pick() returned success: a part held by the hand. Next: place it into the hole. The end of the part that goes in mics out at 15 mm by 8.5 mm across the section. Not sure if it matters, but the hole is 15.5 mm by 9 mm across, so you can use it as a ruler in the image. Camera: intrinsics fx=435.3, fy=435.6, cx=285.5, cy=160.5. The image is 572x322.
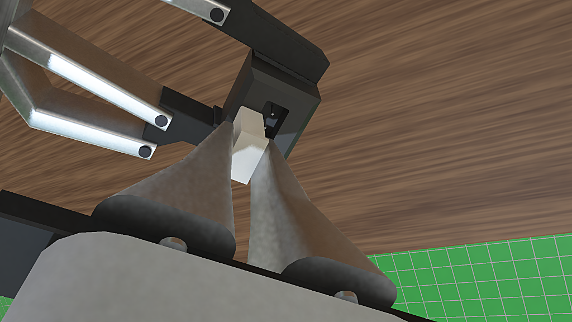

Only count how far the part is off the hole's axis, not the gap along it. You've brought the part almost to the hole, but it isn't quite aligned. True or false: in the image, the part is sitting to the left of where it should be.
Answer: True

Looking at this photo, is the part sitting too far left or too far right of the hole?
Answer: It's sitting too far left.

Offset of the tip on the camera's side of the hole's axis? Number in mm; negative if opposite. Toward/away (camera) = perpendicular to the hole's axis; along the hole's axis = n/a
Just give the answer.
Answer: -1.5

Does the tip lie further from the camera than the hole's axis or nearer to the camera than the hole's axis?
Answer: further

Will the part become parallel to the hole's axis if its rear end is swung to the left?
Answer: yes

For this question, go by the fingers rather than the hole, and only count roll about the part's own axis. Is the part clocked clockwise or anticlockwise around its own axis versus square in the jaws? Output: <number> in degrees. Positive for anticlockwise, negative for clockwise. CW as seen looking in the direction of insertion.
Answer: 0

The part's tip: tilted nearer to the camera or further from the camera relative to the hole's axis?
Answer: further

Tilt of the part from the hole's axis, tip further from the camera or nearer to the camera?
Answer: further

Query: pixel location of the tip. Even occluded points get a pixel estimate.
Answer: (243, 127)

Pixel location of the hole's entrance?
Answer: (268, 123)

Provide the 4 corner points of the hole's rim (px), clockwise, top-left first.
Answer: (267, 99), (290, 110), (270, 145), (248, 135)

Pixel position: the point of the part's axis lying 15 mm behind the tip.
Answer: (244, 146)

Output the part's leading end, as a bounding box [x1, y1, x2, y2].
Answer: [224, 104, 263, 149]

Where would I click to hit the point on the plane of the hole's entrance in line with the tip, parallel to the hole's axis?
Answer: (243, 126)

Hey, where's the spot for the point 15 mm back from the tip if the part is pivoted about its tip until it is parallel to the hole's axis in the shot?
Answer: (242, 148)
